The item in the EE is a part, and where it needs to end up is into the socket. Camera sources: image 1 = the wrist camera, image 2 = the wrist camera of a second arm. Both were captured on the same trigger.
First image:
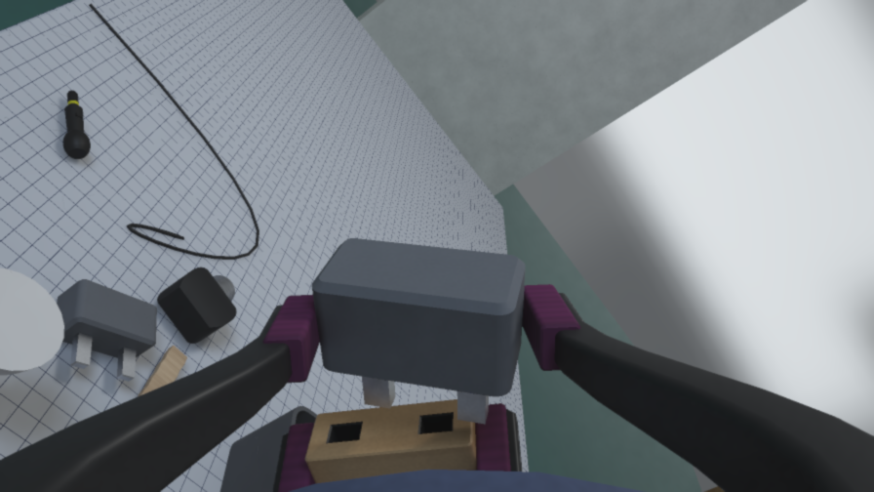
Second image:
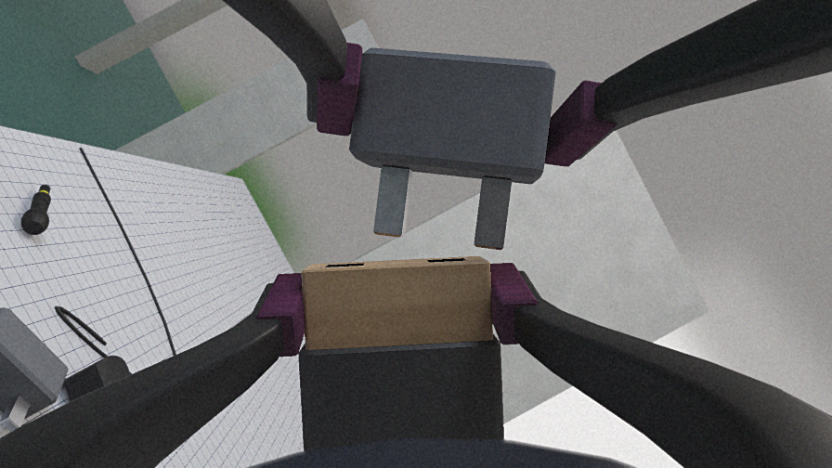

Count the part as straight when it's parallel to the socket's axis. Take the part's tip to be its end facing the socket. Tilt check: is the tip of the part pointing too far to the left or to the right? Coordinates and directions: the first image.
left

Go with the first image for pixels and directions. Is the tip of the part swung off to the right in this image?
No.

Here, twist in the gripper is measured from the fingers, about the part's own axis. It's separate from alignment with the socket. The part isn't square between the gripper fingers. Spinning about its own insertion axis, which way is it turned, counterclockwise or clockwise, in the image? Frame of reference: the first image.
clockwise

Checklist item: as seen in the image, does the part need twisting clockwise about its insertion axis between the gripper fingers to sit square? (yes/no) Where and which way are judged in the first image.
No

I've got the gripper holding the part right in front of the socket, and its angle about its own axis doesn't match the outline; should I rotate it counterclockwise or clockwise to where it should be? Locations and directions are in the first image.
Rotate it 11° counterclockwise.

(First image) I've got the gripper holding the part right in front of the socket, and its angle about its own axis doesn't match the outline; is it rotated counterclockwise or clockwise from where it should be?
It's rotated 11° clockwise from where it should be.

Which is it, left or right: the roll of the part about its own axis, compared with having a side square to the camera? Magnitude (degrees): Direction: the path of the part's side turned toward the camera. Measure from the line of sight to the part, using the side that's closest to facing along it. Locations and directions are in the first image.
16° left

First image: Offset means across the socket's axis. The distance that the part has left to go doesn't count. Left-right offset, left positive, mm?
-9.2 mm
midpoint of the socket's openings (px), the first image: [389, 427]
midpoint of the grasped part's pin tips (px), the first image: [425, 409]
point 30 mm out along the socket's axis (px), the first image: [357, 328]
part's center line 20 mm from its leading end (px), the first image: [423, 340]
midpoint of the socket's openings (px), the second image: [395, 262]
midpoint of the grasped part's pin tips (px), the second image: [438, 242]
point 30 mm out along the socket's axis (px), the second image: [389, 123]
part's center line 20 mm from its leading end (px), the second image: [449, 150]
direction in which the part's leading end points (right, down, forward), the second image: [-0.12, 0.99, 0.01]
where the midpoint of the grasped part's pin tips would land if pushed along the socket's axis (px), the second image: [439, 260]
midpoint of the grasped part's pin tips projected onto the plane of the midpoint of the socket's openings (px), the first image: [429, 421]
